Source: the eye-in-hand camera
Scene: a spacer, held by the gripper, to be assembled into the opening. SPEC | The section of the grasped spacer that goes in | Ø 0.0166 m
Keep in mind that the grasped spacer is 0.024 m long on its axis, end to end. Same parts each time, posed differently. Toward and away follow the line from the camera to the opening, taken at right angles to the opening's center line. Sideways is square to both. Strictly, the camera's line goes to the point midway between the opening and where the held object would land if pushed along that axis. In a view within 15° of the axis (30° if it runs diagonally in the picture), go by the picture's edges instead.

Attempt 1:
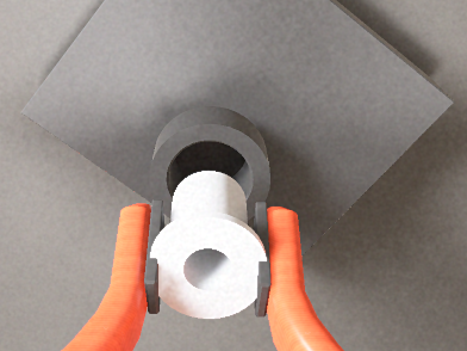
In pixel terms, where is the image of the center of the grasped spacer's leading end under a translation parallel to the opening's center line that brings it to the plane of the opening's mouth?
(209, 180)
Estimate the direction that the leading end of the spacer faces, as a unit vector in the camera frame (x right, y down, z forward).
[0.02, -0.31, 0.95]

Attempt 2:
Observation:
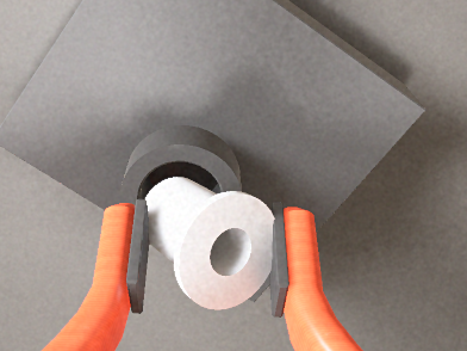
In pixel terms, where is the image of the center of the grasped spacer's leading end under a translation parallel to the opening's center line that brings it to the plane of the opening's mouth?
(176, 189)
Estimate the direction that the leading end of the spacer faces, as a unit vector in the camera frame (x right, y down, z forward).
[-0.50, -0.11, 0.86]

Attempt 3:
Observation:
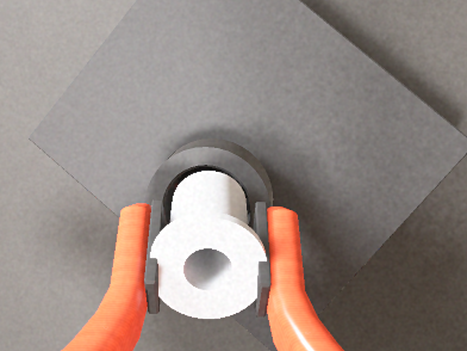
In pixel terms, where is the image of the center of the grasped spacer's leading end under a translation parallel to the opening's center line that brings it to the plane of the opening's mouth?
(210, 201)
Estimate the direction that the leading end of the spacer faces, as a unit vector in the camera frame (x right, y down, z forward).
[0.02, -0.31, 0.95]

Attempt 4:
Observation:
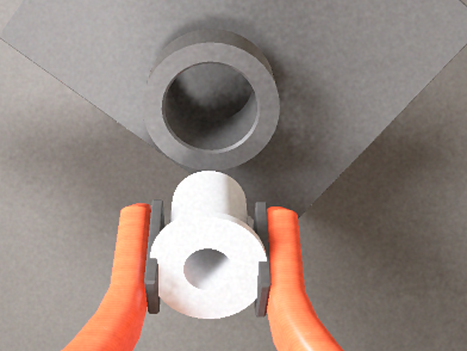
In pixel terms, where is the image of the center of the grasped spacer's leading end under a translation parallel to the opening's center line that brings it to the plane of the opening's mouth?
(209, 203)
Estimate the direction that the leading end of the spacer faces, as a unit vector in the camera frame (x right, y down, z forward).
[0.02, -0.31, 0.95]

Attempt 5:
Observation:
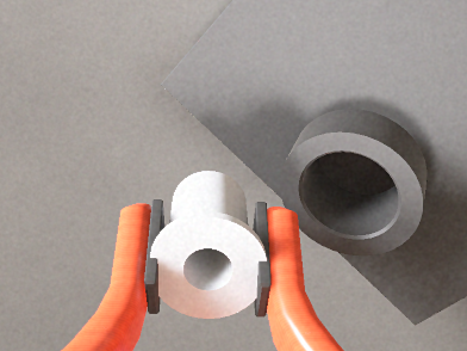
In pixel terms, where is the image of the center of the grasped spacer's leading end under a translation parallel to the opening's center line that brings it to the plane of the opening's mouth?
(214, 196)
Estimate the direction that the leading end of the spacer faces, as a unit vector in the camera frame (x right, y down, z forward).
[0.02, -0.31, 0.95]

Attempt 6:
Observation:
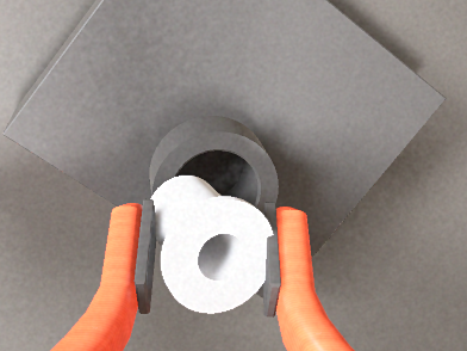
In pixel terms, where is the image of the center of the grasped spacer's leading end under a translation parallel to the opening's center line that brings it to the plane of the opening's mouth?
(181, 204)
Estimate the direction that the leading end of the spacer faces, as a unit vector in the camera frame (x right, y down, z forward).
[-0.34, -0.15, 0.93]

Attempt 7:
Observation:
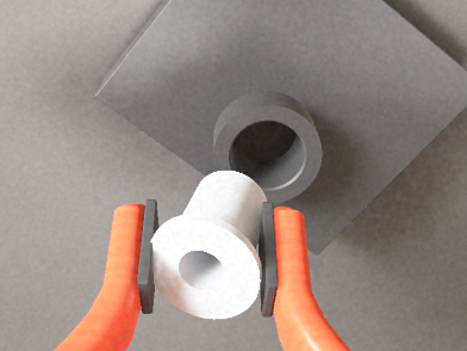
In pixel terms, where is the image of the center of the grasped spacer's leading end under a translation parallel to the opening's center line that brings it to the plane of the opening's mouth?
(228, 147)
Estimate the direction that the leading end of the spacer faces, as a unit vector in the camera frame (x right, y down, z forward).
[0.27, -0.34, 0.90]

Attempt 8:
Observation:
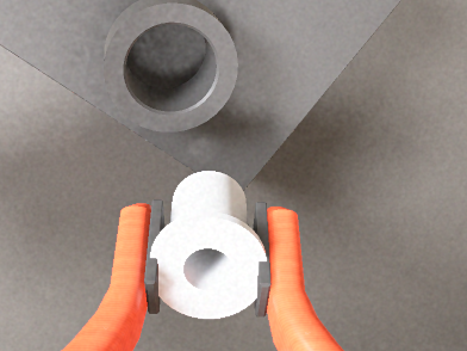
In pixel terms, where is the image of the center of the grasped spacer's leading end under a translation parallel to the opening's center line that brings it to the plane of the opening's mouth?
(205, 191)
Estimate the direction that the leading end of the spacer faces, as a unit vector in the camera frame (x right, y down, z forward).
[0.02, -0.31, 0.95]
